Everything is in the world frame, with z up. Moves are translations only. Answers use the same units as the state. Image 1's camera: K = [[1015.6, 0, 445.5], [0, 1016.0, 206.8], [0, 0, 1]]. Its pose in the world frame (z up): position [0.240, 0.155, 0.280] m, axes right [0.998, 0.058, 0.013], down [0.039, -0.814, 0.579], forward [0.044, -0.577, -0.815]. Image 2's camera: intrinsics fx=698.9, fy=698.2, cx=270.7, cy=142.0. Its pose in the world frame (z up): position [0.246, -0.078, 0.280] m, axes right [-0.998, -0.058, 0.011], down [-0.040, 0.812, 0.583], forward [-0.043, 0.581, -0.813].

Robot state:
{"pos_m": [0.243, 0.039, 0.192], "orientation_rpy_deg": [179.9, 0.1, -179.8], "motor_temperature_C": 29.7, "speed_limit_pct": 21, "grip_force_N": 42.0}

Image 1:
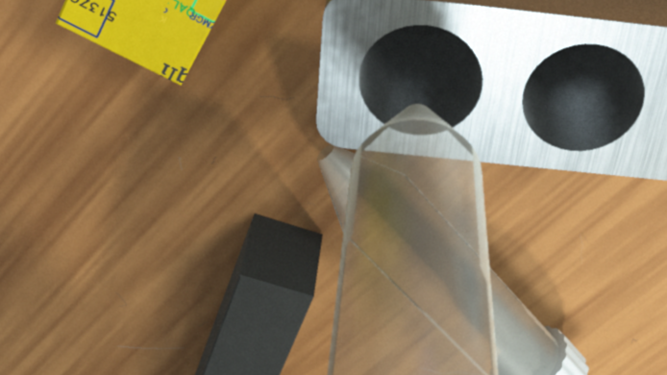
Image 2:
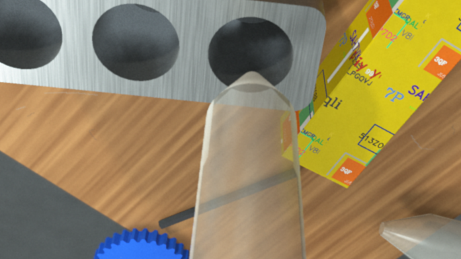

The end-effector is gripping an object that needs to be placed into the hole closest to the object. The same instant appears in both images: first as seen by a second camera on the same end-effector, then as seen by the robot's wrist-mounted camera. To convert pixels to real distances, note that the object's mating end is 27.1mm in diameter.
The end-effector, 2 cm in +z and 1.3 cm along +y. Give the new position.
[0.243, 0.052, 0.212]
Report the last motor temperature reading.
29.7 C
